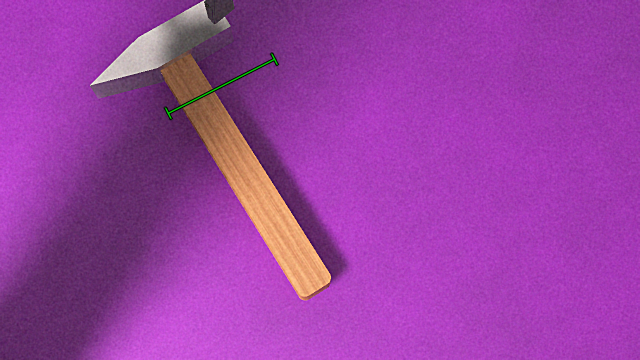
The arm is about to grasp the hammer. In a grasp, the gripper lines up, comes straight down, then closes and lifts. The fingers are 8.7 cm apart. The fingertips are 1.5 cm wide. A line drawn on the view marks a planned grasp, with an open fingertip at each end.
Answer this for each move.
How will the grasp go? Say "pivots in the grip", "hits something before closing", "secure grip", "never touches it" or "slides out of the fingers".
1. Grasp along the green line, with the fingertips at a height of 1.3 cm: pivots in the grip
